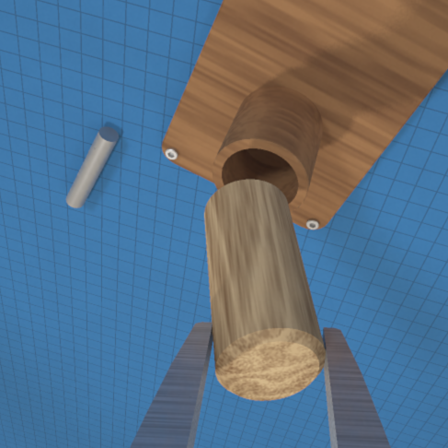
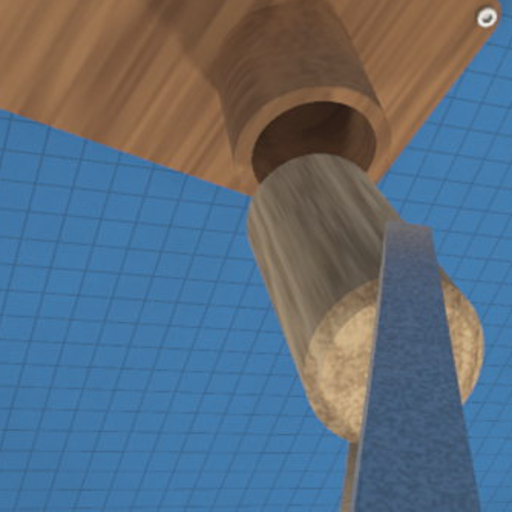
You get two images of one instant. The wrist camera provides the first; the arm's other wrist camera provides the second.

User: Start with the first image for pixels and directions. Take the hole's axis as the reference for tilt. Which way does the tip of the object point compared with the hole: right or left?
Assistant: Left

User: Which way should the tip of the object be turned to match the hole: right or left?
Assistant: Right

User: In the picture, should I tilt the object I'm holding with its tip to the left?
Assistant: No

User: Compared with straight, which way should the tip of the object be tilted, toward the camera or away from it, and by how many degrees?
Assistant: Toward the camera, 7°

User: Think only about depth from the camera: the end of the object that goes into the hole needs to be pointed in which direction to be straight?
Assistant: Toward the camera

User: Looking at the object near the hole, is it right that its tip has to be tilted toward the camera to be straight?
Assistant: Yes

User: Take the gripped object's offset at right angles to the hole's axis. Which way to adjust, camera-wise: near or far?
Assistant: Far.

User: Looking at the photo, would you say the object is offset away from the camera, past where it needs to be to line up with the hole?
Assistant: No

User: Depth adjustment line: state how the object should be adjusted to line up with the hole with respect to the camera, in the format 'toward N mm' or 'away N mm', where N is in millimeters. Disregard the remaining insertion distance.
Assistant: away 4 mm
